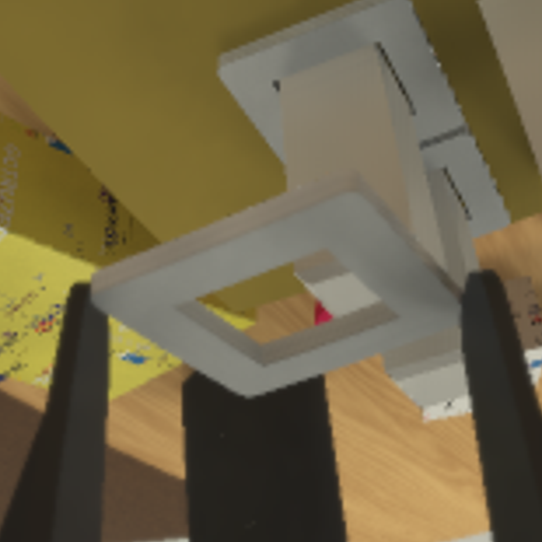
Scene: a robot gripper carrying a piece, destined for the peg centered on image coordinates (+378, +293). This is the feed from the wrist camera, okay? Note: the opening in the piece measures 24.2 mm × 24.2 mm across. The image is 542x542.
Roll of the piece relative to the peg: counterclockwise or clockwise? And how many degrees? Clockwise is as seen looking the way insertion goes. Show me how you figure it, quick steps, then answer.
Across its leading end, its midline runs from (172, 332) to (417, 239)
Matched to the peg, that would run from (166, 328) to (421, 244)
So it's rolled about 5° counterclockwise
Final answer: 5 degrees counterclockwise
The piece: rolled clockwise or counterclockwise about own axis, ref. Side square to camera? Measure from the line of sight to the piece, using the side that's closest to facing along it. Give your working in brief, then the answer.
Across its leading end, its midline runs from (172, 332) to (417, 239)
Square to the camera, that would run from (147, 304) to (428, 272)
So it's rolled about 26° counterclockwise
Final answer: Counterclockwise
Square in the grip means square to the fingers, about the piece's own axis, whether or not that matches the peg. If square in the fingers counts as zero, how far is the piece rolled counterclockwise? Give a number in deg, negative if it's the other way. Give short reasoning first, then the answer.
Across its leading end, its midline runs from (172, 332) to (417, 239)
Square in the fingers, that would run from (145, 300) to (427, 276)
So it's rolled about 30° counterclockwise
Final answer: +30
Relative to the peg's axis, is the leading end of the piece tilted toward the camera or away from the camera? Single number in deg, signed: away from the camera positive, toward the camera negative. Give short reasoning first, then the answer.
Leading end at (288, 290)
10 mm back along its center line: (295, 349)
If it were straight, that would be at (292, 349)
The difference has a component of 0.8 px away from the camera
At about 3.36 px/mm, that's 0.8 / 3.36 = 0.2 mm
Its back end leans asin(0.2 / 10) = 1° that way, so its leading end points toward the camera
Final answer: -1
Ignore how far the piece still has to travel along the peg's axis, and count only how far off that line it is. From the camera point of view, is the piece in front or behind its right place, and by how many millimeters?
In front, 21.1 mm
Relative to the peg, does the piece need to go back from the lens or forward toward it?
Back from the lens, 21.1 mm.
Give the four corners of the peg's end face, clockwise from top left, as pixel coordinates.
(310, 285), (409, 253), (441, 301), (350, 329)
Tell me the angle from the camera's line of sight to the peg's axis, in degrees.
58
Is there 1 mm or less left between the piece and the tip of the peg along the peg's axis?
No
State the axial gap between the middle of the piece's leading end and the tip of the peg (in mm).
10.6
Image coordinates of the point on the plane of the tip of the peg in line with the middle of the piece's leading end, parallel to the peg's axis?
(283, 233)
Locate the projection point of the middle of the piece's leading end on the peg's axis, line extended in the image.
(386, 346)
